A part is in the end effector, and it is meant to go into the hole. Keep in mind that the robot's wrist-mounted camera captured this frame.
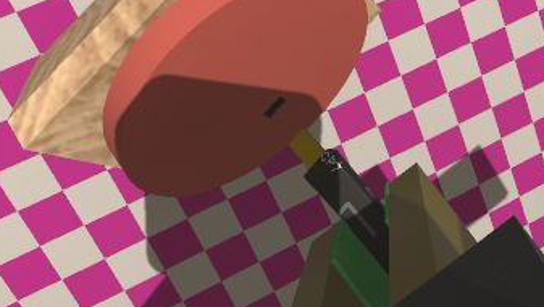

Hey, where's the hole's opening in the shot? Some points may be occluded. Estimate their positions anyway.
x=274, y=107

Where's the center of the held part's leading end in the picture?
x=297, y=137

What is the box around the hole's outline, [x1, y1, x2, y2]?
[263, 97, 285, 117]

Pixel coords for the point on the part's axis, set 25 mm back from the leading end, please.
x=379, y=230

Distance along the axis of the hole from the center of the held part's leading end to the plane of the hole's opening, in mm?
9.7 mm

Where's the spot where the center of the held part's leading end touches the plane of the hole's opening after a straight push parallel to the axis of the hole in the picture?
x=270, y=105

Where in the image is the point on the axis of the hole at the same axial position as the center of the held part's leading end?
x=302, y=138

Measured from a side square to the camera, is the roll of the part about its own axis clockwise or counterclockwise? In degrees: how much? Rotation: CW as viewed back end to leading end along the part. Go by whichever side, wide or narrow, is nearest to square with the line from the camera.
Unclear from this view: probably between 5° clockwise and 30° counterclockwise. I'd look again from closer, or from another side.

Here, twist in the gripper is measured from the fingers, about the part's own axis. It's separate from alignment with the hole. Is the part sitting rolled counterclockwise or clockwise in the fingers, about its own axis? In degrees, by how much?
Hard to tell from this view: probably between 2° counterclockwise and 37° counterclockwise. A closer look or another angle would help.

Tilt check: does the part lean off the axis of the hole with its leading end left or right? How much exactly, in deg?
0°

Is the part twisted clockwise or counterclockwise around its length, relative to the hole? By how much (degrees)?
Hard to tell from this view: probably between 1° counterclockwise and 36° counterclockwise. A closer look or another angle would help.

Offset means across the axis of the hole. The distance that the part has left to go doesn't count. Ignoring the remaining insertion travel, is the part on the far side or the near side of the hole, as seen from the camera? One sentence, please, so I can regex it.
It is on the near side.

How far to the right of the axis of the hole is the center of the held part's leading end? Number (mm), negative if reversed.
-0.5

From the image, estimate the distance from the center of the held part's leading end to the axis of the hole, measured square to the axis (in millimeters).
2.0 mm
